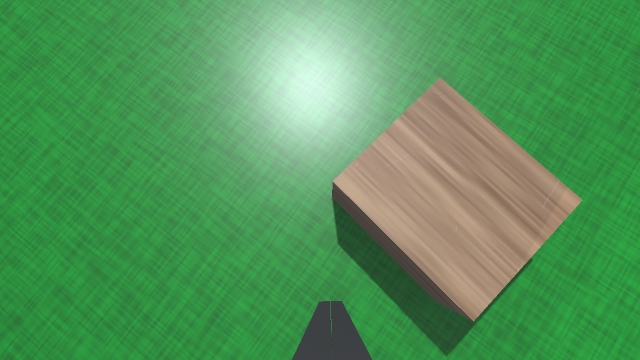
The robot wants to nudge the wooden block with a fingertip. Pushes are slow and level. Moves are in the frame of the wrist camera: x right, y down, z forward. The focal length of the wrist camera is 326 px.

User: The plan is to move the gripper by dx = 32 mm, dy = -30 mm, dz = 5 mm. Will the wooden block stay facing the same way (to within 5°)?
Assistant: Yes

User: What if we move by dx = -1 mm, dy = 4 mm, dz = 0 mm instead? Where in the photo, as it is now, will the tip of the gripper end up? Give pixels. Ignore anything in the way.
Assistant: (327, 323)

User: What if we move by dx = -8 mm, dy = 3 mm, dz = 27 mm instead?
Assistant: (312, 293)
